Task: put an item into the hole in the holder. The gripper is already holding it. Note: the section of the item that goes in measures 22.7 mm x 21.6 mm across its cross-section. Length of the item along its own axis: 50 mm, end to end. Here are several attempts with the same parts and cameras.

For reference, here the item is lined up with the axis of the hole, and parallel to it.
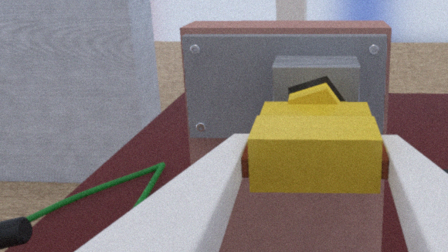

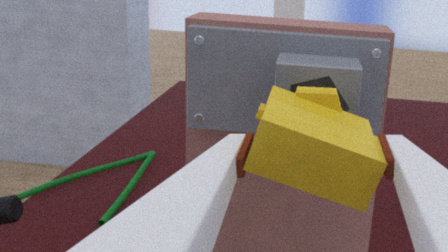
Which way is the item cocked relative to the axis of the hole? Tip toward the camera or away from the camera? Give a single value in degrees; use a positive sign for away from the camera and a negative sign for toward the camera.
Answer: 0
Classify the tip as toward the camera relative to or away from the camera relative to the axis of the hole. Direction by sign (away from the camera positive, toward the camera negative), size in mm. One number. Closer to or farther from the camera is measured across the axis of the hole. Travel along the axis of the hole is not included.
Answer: 0
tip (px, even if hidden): (315,107)
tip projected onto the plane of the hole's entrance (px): (315,105)

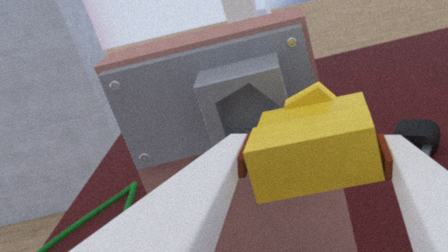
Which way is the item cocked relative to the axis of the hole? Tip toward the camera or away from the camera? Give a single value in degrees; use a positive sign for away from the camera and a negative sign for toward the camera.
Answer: 5
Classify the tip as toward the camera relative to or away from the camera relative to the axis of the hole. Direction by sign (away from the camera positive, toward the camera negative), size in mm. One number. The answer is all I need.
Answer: 0
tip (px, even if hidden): (315,107)
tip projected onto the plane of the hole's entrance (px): (314,103)

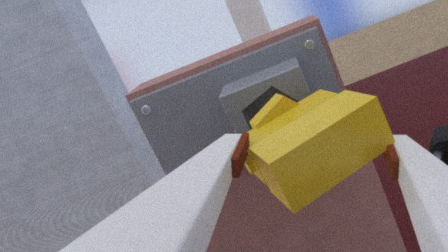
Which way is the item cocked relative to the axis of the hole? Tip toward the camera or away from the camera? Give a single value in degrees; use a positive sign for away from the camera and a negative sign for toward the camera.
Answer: 7
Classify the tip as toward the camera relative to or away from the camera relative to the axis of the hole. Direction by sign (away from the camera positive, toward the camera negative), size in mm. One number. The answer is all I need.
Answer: 0
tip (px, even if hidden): (274,122)
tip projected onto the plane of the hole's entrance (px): (274,118)

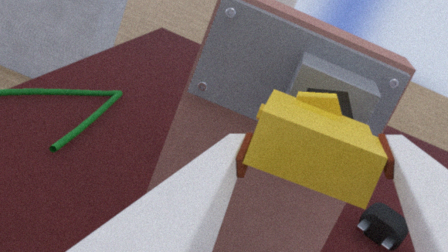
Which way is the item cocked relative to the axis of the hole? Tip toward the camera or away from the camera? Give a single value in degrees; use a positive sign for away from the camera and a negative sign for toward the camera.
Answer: 6
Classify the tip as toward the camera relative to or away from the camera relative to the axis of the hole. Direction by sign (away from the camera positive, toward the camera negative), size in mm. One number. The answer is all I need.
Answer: -1
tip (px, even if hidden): (315,114)
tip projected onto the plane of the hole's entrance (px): (316,112)

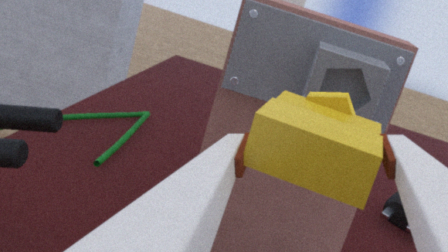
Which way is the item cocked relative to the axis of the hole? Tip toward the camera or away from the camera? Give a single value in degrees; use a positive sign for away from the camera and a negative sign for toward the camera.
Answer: 4
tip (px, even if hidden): (331,113)
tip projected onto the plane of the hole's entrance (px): (329,93)
